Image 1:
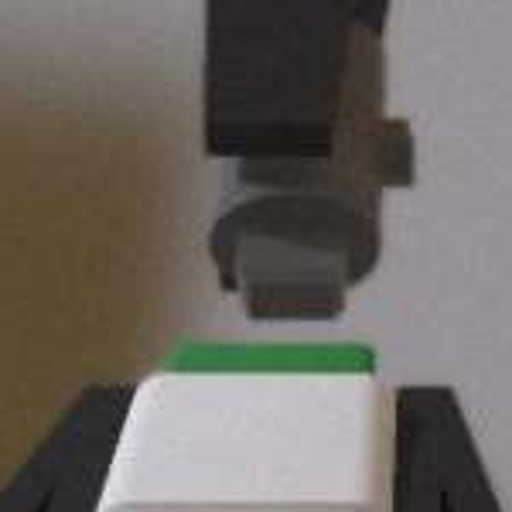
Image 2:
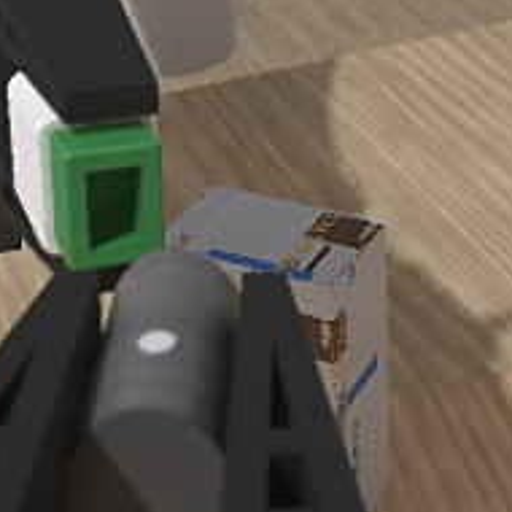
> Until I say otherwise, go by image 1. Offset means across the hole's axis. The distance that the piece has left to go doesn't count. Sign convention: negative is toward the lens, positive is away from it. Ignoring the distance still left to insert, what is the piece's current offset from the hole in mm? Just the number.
1.4

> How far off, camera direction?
1.4 mm too far from the camera.

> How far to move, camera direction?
1.4 mm toward the camera.

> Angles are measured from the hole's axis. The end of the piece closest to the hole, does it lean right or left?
It leans right.

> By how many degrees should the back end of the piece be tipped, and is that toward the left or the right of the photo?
3°, toward the right.

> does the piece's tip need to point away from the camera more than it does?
no

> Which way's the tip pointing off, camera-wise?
Away from the camera.

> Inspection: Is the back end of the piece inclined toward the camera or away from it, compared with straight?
The back end is inclined 20° toward the camera.
